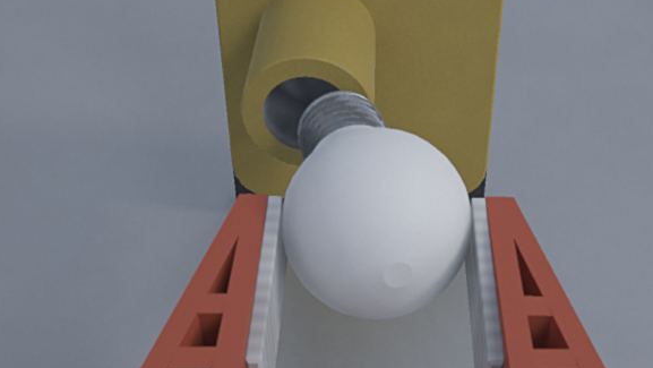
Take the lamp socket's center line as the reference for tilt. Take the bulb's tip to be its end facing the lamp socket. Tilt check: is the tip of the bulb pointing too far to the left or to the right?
left
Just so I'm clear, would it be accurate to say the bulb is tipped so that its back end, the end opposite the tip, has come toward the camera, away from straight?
Yes
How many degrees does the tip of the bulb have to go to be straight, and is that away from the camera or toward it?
10.5°, toward the camera
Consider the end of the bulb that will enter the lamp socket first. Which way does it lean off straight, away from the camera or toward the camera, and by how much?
Away from the camera, 10.5°
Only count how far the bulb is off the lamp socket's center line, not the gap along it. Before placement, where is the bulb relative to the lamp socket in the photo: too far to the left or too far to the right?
It's too far to the right.
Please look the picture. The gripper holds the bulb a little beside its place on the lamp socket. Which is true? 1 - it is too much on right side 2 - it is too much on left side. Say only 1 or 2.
1
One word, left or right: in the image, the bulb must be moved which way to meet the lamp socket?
left
